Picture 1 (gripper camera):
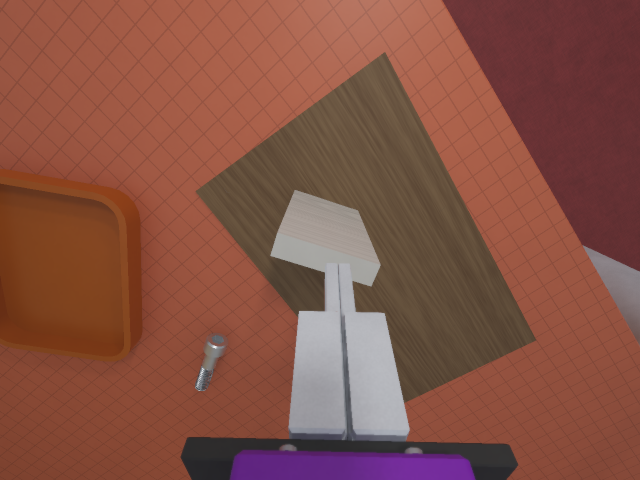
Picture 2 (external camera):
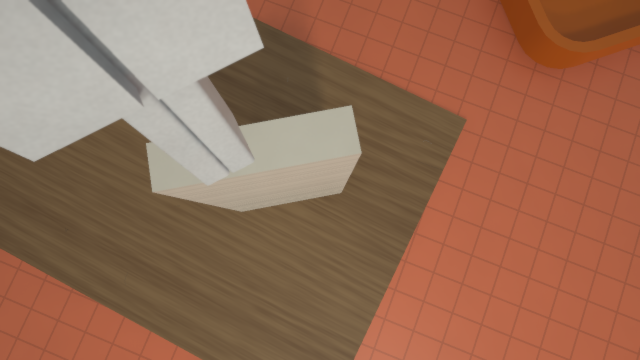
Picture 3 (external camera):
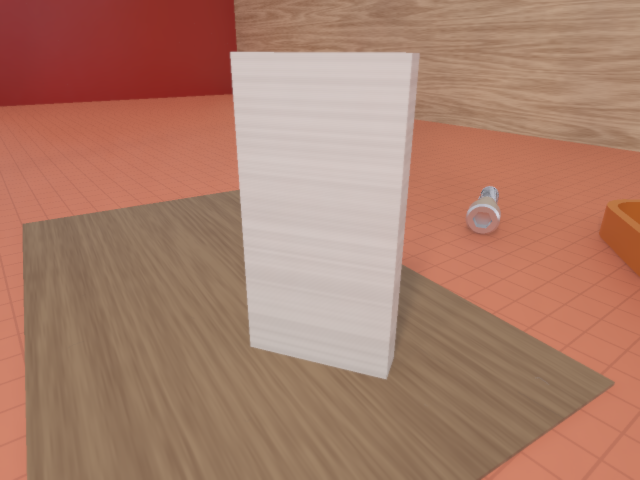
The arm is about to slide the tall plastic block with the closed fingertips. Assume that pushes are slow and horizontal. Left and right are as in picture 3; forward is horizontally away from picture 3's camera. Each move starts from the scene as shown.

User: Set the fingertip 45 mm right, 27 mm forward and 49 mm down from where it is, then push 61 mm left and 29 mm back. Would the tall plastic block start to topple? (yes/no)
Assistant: yes

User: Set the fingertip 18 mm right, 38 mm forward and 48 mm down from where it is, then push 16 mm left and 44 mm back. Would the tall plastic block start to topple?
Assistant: Yes

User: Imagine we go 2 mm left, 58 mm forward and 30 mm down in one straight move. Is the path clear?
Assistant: Yes

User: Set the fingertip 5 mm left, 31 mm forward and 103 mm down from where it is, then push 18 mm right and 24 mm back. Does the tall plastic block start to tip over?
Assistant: Yes.

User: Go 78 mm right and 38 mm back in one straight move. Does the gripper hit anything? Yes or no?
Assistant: No

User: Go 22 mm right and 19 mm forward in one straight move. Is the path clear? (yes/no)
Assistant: yes
